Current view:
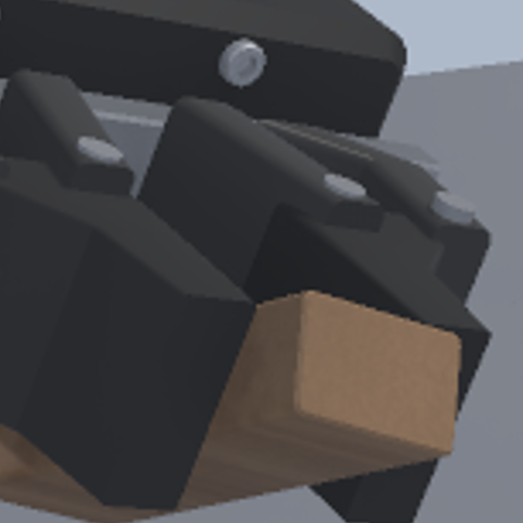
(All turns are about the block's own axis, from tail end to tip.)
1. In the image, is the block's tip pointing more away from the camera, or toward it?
Toward
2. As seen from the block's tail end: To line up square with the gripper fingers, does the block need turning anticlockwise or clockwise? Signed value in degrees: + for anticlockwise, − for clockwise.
-8
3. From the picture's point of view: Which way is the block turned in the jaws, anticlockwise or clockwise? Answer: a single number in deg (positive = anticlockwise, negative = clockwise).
-8
